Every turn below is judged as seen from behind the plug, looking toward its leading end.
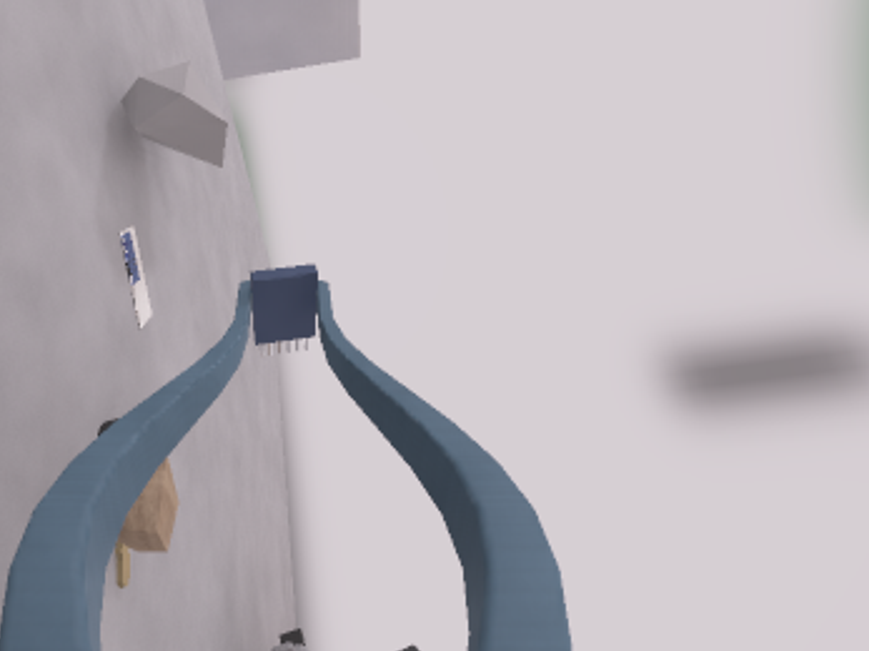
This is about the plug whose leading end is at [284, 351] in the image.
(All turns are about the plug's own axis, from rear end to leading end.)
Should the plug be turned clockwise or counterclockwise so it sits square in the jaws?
Clockwise

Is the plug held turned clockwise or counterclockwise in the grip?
Counterclockwise
